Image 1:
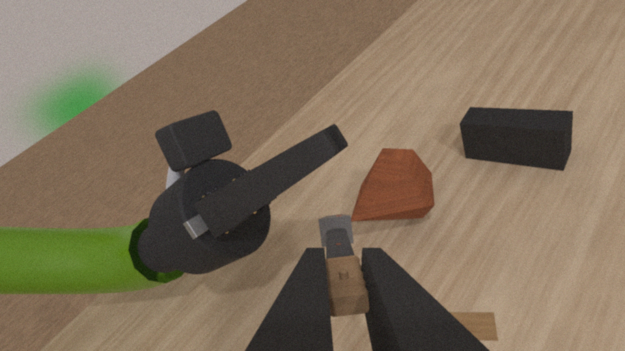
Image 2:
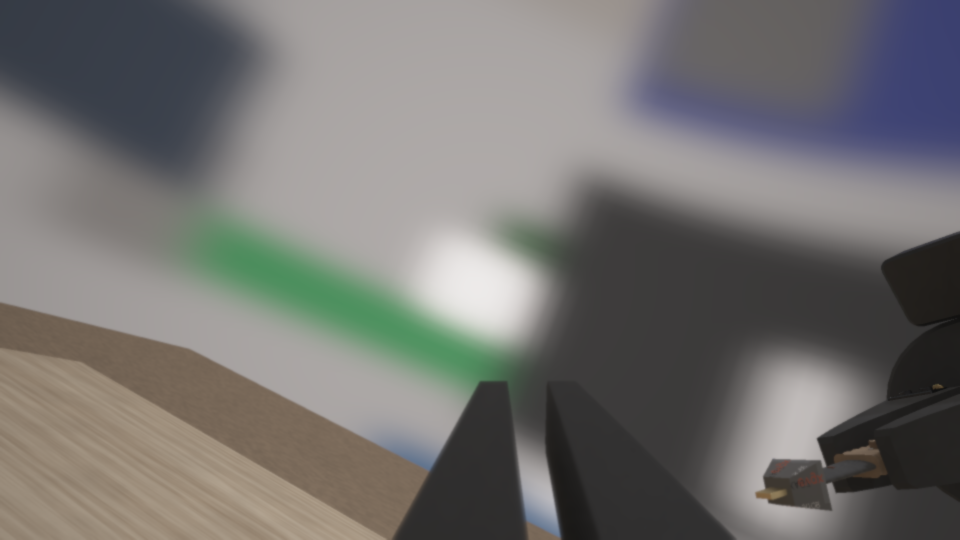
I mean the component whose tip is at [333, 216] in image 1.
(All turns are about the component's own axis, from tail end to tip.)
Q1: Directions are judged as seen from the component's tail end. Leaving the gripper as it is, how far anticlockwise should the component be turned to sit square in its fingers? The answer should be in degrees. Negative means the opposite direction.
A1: -7

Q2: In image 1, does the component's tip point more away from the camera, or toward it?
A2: Away
